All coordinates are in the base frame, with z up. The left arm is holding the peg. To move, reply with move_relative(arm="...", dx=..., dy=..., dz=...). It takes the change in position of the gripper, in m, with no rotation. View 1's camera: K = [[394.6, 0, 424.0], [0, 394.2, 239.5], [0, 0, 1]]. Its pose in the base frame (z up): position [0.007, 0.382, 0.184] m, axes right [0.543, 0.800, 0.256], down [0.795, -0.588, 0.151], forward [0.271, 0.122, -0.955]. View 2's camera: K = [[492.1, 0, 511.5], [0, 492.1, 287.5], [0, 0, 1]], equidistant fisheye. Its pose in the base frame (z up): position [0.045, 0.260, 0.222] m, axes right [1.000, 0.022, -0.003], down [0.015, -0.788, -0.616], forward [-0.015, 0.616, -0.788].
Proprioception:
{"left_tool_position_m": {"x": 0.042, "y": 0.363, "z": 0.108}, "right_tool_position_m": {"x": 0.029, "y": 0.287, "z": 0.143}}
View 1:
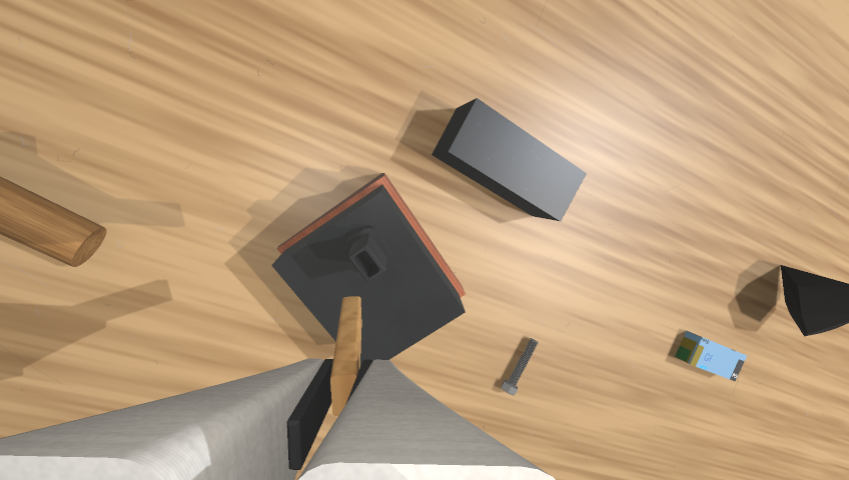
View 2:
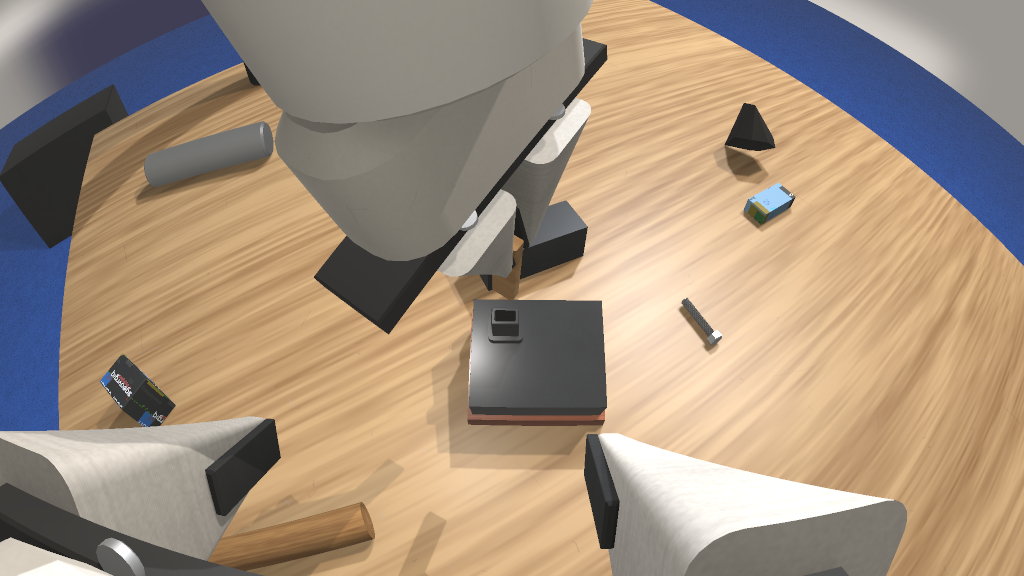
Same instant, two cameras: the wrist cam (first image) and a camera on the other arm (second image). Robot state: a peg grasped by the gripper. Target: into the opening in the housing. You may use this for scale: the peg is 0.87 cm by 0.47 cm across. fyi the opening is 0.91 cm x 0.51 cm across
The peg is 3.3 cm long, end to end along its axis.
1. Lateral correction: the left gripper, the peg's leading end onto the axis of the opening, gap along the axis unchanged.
move_relative(arm="left", dx=-0.001, dy=0.003, dz=0.001)
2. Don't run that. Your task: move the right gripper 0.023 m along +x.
move_relative(arm="right", dx=0.023, dy=0.000, dz=0.000)
